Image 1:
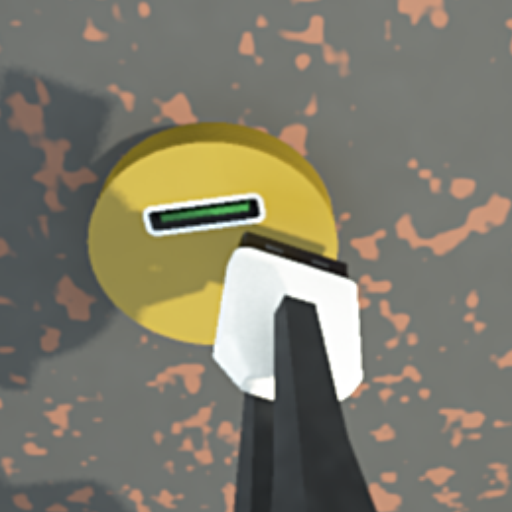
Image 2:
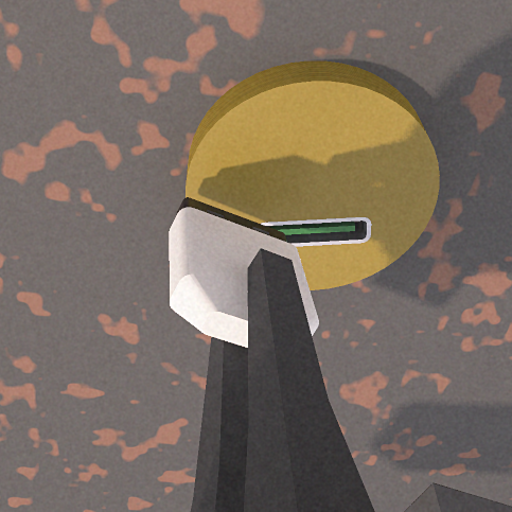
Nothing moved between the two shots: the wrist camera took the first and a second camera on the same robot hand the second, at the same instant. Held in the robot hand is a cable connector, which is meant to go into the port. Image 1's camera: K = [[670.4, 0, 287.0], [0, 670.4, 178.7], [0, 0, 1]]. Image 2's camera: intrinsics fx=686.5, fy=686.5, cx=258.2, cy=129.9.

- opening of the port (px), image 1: (204, 214)
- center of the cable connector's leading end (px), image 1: (293, 254)
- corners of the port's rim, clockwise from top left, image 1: (146, 211), (257, 196), (261, 217), (152, 232)
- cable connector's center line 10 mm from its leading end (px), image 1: (291, 286)
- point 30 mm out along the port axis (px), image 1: (193, 300)
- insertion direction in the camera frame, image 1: [-0.04, -0.50, 0.87]
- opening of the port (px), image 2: (313, 232)
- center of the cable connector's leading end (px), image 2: (231, 224)
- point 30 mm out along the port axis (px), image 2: (329, 326)
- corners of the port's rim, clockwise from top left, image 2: (259, 226), (367, 220), (366, 239), (260, 245)
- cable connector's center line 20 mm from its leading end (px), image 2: (240, 277)
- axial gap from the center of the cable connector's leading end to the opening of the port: 7.0 mm
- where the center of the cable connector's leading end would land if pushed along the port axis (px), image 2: (231, 205)
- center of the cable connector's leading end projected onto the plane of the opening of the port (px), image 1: (292, 236)
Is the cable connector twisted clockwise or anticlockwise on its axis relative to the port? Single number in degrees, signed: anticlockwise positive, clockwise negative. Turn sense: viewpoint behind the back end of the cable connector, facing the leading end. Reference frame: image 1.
-30
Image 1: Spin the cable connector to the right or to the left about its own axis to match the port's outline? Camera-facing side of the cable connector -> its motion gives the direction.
left
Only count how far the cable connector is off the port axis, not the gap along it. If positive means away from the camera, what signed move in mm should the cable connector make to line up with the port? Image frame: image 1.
-5.7 mm
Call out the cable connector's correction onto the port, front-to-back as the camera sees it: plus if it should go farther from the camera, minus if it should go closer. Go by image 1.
-5.7 mm
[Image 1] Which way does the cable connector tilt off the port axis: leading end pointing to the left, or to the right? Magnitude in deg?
4° right
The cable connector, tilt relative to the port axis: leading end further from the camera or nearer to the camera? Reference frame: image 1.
nearer
